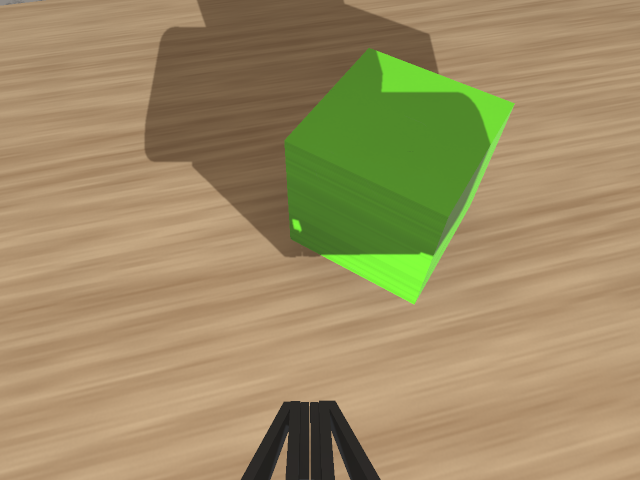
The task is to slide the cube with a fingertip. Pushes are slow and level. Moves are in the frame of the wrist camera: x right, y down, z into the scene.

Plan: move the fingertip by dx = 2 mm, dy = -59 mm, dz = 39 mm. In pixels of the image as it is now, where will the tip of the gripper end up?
(317, 173)

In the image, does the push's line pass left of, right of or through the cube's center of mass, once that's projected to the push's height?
Left of it

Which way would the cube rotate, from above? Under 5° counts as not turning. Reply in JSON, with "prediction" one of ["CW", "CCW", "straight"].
{"prediction": "CW"}

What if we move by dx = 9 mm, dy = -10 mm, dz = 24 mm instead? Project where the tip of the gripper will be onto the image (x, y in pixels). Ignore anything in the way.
(344, 341)

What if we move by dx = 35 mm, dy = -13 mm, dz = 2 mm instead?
(461, 351)

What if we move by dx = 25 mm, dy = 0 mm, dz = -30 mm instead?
(454, 468)
